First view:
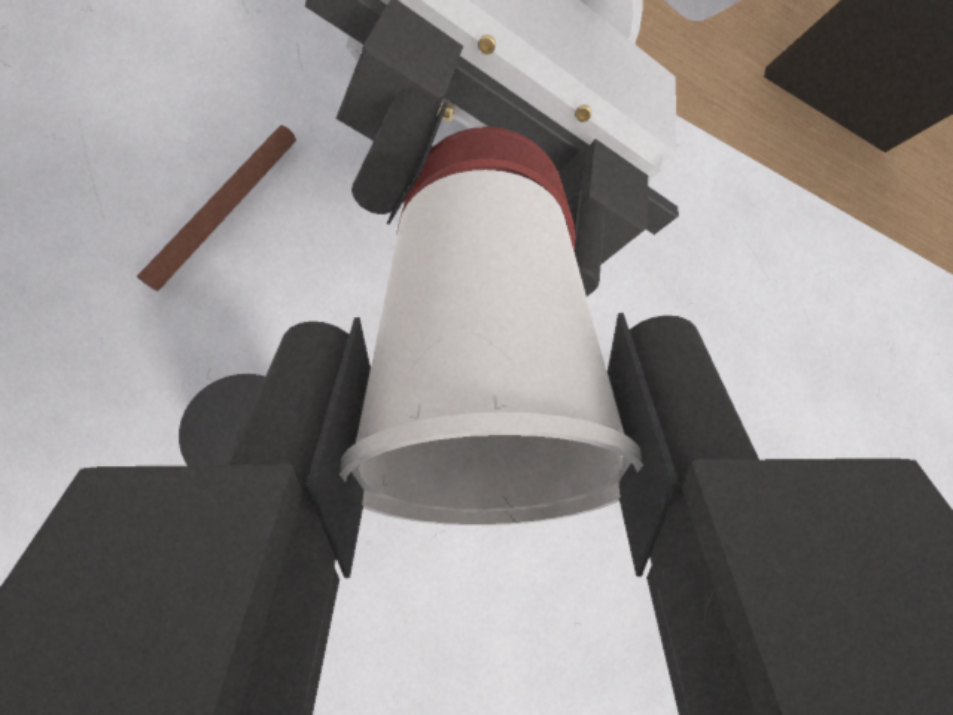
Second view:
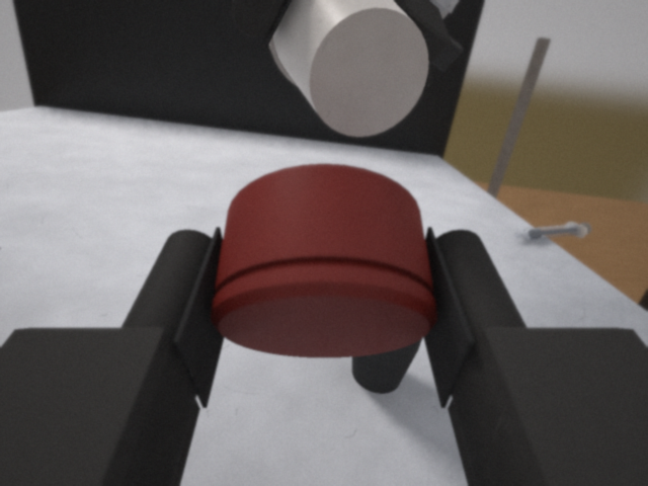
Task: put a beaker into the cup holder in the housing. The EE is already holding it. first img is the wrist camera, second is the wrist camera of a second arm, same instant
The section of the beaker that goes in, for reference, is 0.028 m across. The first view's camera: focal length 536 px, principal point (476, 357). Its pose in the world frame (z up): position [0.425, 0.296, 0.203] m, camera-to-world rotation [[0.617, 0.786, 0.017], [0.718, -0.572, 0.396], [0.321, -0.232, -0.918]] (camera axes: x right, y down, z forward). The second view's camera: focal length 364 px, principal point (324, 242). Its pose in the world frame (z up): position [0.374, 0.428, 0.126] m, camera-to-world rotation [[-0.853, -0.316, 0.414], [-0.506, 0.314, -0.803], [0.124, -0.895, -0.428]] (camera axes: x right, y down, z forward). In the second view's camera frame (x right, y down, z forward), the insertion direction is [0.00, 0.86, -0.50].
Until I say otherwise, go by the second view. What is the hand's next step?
Tilt the beaker's back end 13 degrees right and 15 degrees closer to the camera, pivoting on its tip. Shift the beaker 11.7 mm left and 14.1 mm farther from the camera. Then guide it straight in.
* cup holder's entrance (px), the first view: (485, 248)
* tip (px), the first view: (482, 237)
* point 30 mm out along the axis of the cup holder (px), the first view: (486, 323)
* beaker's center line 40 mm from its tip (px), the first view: (490, 464)
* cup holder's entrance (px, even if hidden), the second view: (324, 227)
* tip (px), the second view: (369, 79)
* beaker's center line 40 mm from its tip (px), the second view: (331, 32)
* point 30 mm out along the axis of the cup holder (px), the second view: (324, 131)
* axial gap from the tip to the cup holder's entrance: 30.3 mm
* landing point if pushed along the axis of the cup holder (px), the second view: (380, 183)
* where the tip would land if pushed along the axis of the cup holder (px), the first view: (482, 171)

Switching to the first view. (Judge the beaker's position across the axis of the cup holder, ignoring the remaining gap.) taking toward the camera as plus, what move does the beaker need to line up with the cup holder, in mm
-18.3 mm

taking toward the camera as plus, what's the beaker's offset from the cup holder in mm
+18.3 mm
